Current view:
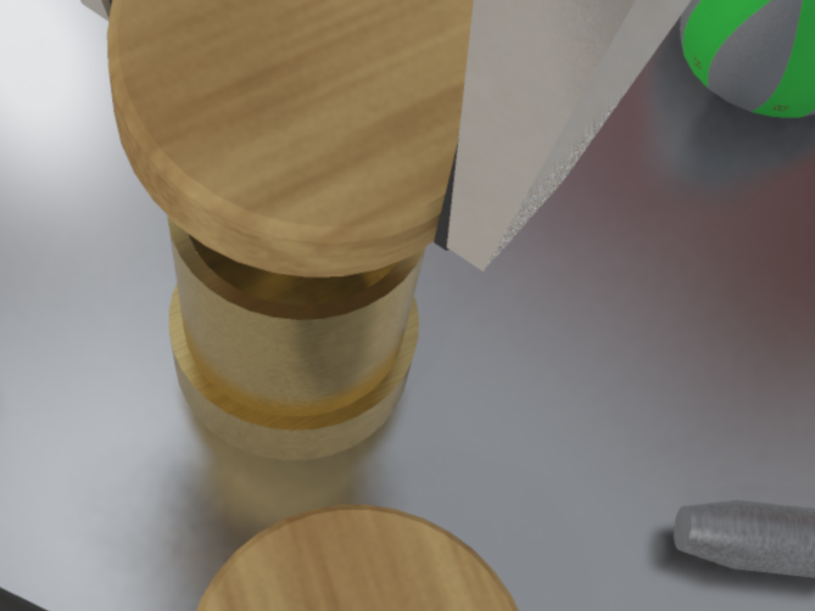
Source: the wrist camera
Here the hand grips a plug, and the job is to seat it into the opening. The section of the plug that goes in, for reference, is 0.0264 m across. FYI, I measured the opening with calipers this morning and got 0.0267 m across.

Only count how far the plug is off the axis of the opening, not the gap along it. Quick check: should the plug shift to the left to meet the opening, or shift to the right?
It should shift to the right.
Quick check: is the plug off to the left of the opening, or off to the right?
It's off to the left.
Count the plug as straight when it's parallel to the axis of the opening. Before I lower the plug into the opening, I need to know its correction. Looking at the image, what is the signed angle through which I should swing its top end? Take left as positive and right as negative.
5°
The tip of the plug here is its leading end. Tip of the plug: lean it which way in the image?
Right
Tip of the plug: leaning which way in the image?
Left
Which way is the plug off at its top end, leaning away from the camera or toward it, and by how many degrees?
Toward the camera, 10°
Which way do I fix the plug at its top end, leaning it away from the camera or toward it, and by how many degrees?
Away from the camera, 10°
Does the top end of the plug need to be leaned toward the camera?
No
